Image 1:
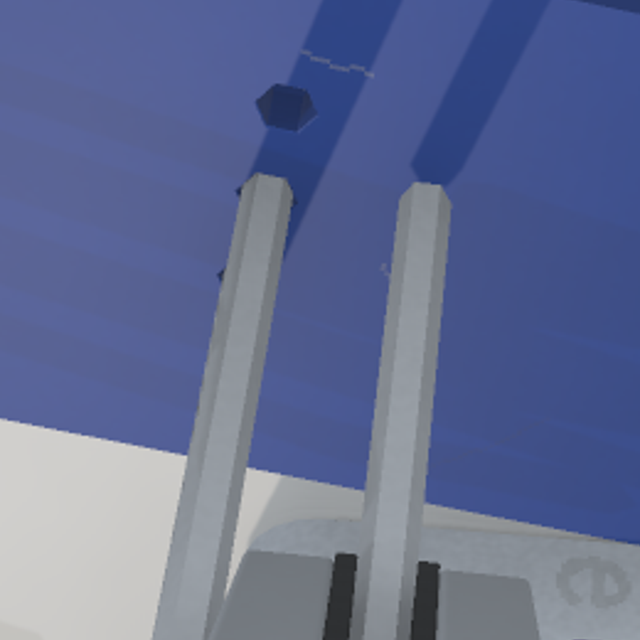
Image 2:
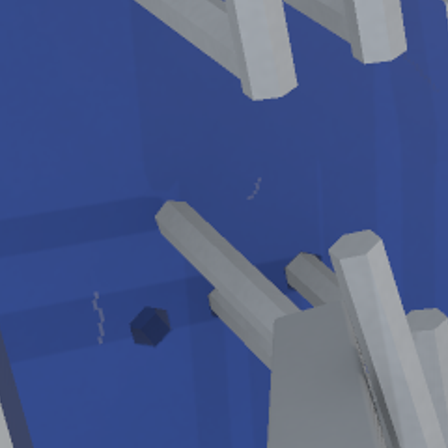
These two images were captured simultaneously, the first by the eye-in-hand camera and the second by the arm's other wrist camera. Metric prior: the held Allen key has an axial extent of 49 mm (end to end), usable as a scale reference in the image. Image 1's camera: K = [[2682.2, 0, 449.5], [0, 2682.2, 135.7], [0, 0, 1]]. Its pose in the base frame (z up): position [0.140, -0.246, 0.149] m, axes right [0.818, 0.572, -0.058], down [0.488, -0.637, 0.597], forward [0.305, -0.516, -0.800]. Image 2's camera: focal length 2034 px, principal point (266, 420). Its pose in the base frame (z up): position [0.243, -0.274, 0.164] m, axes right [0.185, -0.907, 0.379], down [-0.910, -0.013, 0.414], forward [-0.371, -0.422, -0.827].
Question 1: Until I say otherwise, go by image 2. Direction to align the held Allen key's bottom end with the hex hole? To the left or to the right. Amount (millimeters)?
1.6 mm left
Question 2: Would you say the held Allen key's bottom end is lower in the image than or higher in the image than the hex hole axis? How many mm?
10.5 mm higher
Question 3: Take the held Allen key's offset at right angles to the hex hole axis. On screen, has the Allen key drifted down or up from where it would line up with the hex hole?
Up
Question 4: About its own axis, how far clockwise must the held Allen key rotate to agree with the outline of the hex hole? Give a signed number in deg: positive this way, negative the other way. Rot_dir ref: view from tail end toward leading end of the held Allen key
7
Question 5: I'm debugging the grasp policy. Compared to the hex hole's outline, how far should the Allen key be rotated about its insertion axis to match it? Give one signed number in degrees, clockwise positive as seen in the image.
7°
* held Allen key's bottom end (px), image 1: (425, 199)
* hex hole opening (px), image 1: (286, 108)
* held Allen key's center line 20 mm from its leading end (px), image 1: (403, 410)
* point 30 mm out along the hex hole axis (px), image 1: (228, 431)
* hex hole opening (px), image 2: (150, 326)
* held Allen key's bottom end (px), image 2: (172, 216)
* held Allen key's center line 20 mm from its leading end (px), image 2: (262, 304)
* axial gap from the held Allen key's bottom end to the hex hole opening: 1.6 mm
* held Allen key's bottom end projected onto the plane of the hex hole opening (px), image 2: (166, 210)
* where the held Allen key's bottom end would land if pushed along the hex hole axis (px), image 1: (427, 184)
